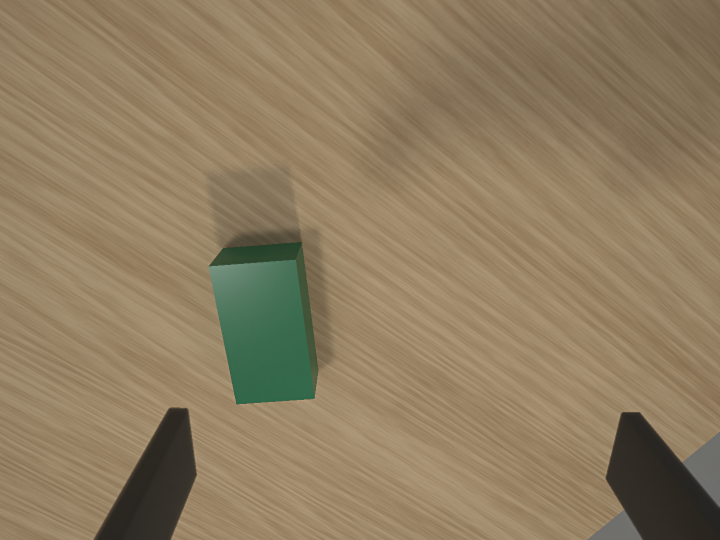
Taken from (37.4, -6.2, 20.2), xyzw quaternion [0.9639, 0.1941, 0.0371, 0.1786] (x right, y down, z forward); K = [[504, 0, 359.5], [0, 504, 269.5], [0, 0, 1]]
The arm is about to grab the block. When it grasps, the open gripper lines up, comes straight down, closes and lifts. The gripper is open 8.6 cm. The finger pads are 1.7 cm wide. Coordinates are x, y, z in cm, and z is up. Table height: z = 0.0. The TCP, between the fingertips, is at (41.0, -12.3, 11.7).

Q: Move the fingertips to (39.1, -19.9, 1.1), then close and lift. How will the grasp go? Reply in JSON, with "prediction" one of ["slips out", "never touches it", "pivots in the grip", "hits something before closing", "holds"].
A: {"prediction": "holds"}

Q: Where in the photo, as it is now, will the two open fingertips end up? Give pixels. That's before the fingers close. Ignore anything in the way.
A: (178, 393) and (371, 395)

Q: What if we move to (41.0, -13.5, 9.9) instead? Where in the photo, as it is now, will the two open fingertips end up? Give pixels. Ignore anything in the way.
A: (203, 425) and (549, 428)

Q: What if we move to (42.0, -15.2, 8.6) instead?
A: (232, 452) and (533, 455)

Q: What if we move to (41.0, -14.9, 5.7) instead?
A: (228, 374) and (485, 376)

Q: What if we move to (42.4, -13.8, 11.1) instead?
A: (243, 486) and (612, 489)

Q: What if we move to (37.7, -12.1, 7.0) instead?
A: (137, 284) and (439, 287)

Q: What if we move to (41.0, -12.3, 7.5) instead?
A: (239, 339) and (541, 342)

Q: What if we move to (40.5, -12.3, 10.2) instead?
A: (195, 389) and (563, 393)
